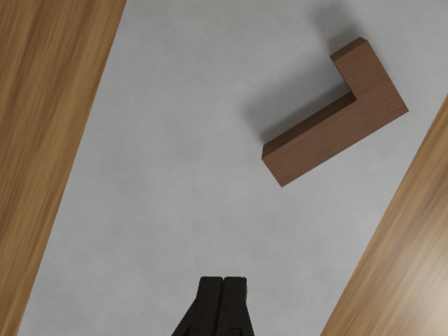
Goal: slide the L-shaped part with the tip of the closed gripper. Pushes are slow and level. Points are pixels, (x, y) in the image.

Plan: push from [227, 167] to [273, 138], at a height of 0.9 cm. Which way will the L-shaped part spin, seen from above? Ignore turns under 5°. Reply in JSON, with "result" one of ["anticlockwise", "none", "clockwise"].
{"result": "none"}
